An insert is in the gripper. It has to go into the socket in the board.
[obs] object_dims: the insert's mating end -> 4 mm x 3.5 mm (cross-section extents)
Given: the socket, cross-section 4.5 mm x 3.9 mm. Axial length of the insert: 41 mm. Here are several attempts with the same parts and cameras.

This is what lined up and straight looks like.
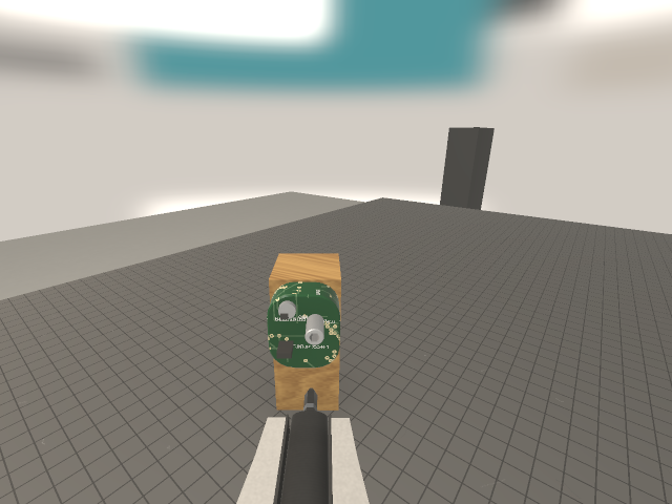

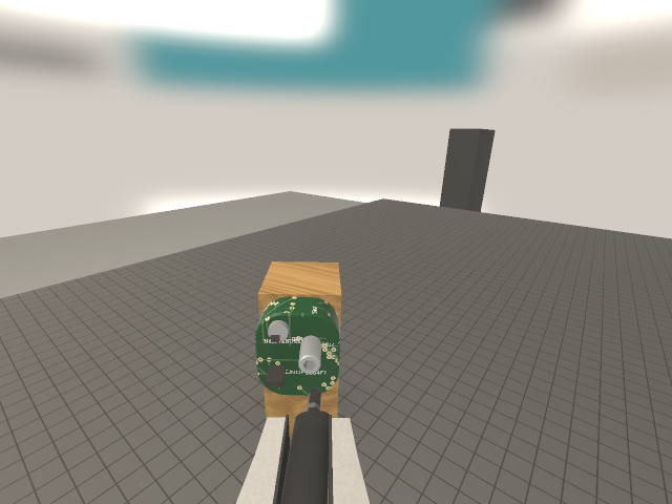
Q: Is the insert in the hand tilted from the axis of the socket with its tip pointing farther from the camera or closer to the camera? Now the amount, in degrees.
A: 2 deg closer
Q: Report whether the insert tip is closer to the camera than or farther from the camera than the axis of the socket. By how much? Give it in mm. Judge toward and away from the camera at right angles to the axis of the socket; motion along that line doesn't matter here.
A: 1.8 mm farther

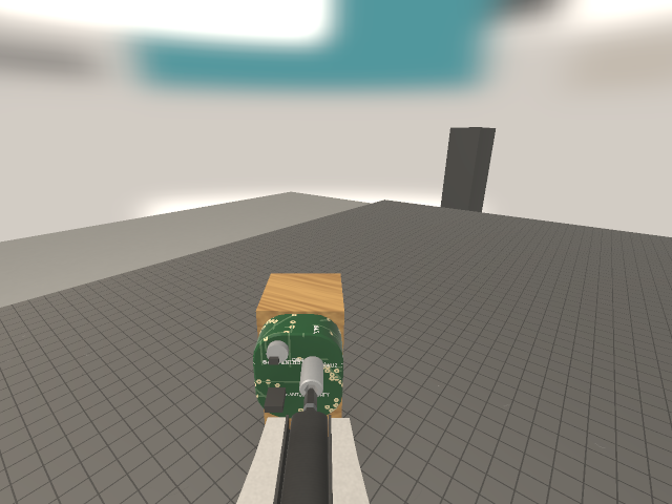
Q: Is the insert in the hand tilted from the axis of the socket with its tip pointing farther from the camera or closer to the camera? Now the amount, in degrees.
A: 0 deg
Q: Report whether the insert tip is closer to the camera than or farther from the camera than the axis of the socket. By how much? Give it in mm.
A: 0.1 mm closer

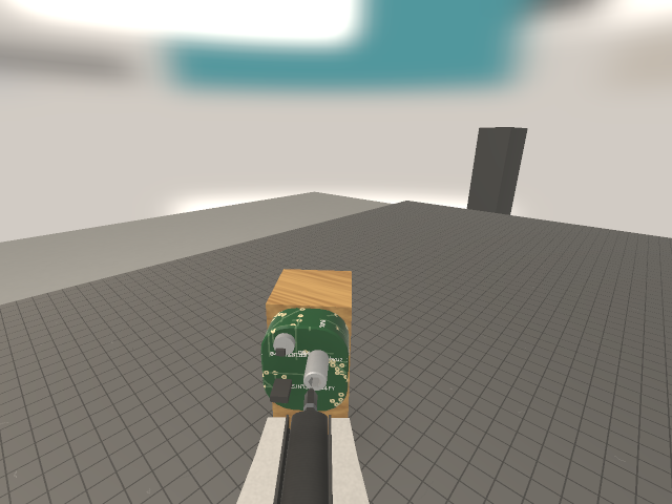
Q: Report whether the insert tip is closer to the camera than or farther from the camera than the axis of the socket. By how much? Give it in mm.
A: 0.8 mm farther

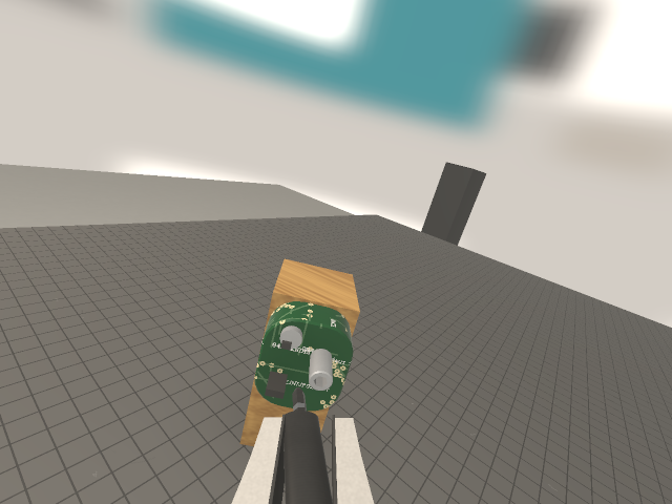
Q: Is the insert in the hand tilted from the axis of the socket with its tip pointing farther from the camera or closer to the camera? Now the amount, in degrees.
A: 2 deg closer
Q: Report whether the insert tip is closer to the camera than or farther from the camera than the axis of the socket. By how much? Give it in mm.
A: 3.3 mm farther

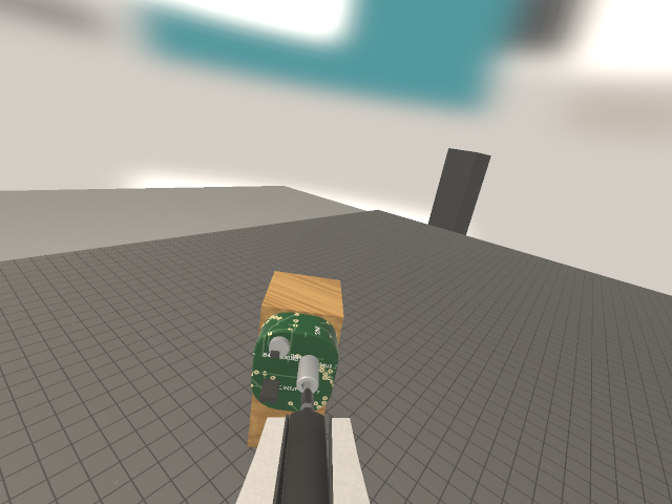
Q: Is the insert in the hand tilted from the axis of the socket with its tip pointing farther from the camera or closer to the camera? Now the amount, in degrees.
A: 0 deg
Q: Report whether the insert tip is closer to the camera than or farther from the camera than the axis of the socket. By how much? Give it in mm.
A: 5.0 mm closer

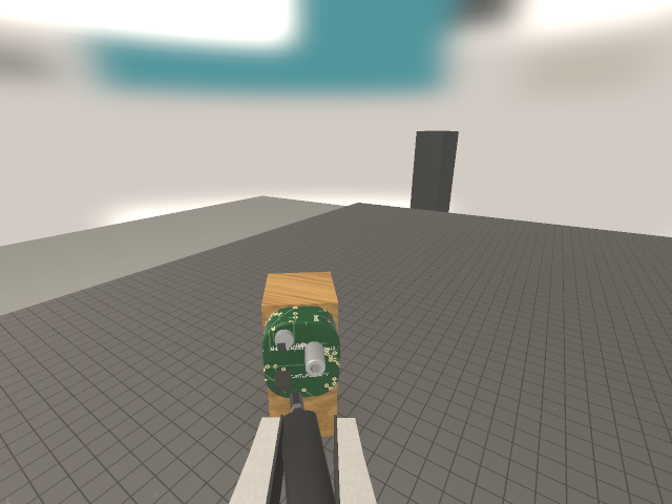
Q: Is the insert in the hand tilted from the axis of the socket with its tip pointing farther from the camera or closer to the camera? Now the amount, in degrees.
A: 1 deg farther
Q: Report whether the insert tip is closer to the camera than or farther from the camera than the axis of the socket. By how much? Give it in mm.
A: 6.1 mm closer
